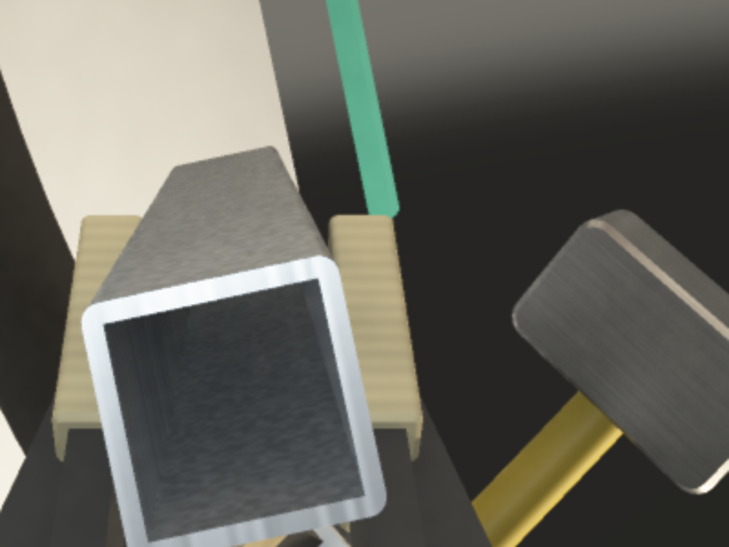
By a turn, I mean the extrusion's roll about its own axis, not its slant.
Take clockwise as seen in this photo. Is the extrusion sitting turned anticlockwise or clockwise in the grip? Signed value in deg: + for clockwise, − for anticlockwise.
-12.0

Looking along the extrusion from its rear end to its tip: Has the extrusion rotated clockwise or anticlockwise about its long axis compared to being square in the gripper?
Anticlockwise

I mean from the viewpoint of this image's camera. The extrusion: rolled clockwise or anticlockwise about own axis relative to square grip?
Anticlockwise

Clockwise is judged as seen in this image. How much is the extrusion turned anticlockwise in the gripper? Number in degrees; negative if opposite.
12.0
